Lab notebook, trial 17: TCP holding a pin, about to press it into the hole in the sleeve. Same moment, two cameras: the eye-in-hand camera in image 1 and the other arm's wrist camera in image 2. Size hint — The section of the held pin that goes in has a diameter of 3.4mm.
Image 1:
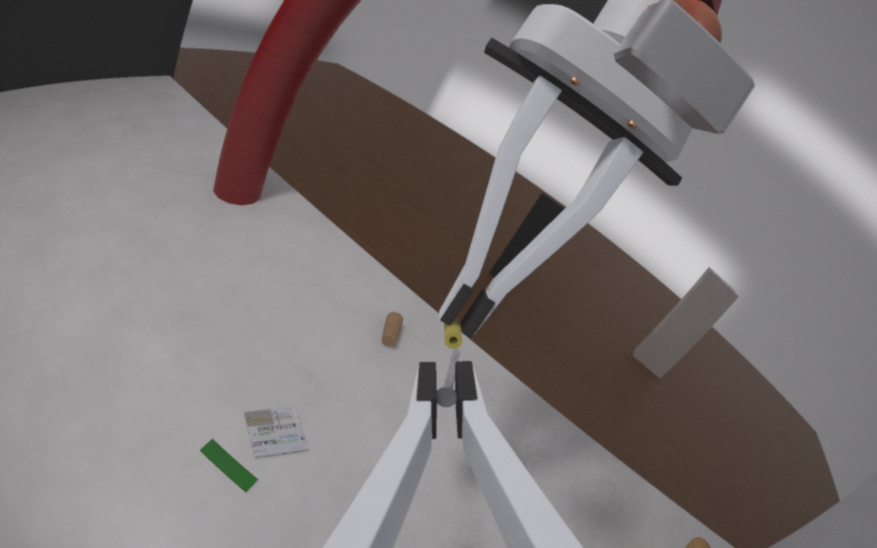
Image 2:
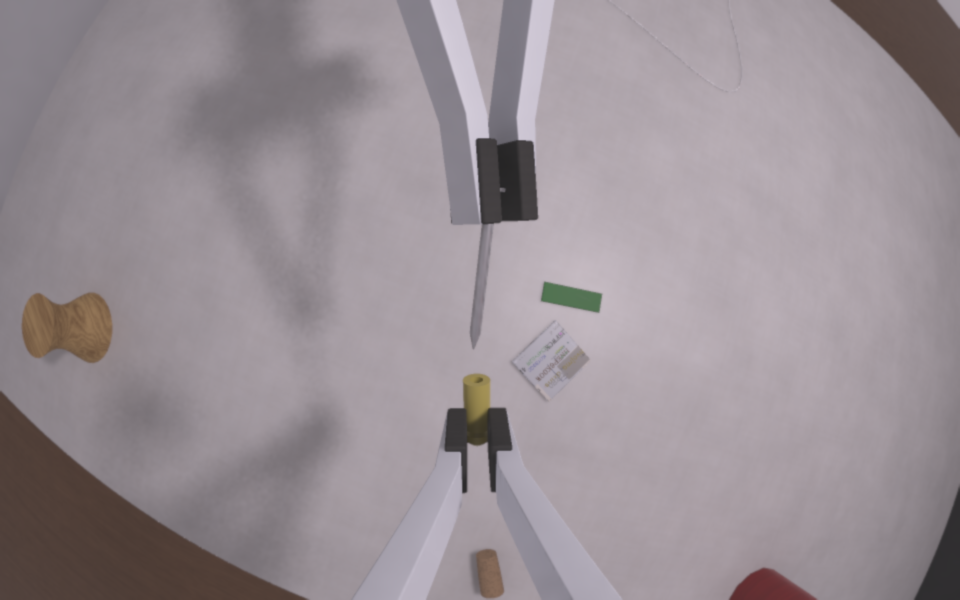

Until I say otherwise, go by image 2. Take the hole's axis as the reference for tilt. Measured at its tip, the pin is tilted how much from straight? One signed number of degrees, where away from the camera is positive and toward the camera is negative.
-2°

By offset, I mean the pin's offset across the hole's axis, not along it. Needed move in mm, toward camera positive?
-1 mm

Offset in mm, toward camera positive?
1 mm

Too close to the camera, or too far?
Too close.

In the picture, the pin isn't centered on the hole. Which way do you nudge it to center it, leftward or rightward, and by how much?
Rightward, 1 mm

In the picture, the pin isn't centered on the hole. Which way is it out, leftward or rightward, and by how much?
Leftward, 1 mm

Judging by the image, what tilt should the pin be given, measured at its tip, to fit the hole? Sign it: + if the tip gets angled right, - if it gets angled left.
7°
